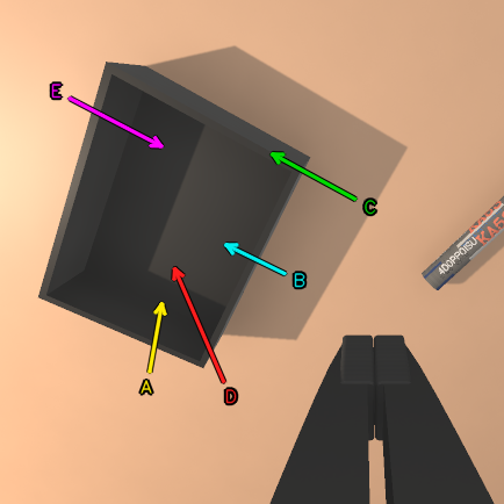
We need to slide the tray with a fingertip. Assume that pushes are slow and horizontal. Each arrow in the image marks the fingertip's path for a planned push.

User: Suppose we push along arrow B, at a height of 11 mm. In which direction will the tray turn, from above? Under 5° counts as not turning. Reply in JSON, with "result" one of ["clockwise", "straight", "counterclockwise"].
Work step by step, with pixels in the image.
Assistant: The push goes from [284, 273] to [226, 245].
In the image, it goes mostly left.
The center of mass is at [180, 223].
The push's line passes through the center of mass.
Pushing left, through the center of mass, slides it with almost no turn.
Answer: {"result": "straight"}
